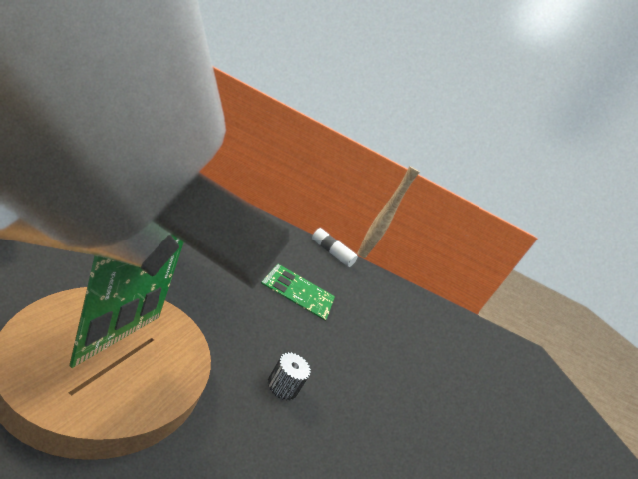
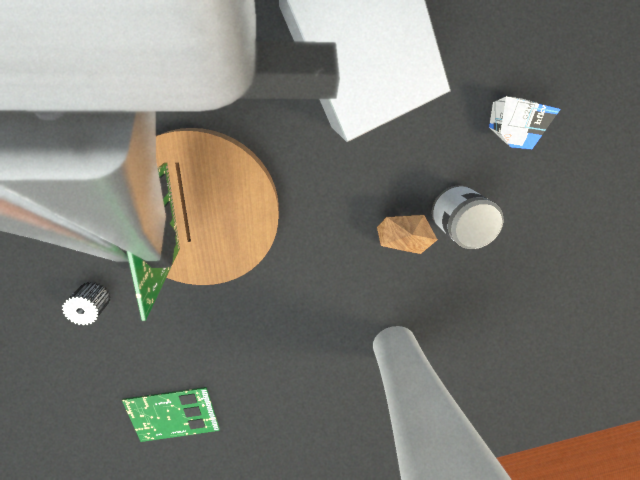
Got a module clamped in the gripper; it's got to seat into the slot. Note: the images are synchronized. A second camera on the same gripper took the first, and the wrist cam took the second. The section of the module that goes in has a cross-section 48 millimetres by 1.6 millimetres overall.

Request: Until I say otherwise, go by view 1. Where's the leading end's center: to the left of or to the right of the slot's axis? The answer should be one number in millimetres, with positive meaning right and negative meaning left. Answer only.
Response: -2.0

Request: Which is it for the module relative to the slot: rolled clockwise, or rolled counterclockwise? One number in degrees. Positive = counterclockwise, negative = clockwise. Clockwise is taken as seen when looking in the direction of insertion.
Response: -1

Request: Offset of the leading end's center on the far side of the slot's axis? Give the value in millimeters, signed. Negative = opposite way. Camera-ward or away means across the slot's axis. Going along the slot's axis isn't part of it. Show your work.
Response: View 1: leading end at [120, 338], slot at [116, 363]
View 2: leading end at [172, 207], slot at [183, 203]
Let g be the gap along the axis, d the offset away from view 1's camera, and s the offset to the right in view 1
s ≈ -2.0 mm
In view 1 it looks 10.2 mm out along the axis: 0.68 g + 0.73 d + 0.01 s = 10.2
In view 2 it looks -3.1 mm across the axis (right is positive): 0.97 d - 0.26 s = -3.1
Solving: g = 19.0 mm, d = -3.7 mm
Final answer: -3.7
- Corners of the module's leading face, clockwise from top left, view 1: [69, 366], [156, 316], [159, 318], [72, 368]
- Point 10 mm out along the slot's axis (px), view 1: [122, 348]
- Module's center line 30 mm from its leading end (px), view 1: [135, 285]
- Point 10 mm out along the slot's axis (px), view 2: [178, 209]
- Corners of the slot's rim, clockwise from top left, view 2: [174, 162], [178, 162], [191, 241], [187, 241]
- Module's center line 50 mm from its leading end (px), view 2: [145, 247]
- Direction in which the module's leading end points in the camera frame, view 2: [-0.13, -0.40, 0.91]
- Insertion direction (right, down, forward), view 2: [-0.07, -0.40, 0.91]
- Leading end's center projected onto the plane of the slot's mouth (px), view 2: [181, 196]
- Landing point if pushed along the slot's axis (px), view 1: [109, 368]

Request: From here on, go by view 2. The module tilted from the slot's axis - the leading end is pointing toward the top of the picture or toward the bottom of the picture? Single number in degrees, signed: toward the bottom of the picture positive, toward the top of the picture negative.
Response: 0

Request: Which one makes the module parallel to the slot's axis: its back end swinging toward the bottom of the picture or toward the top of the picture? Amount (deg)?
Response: 0°
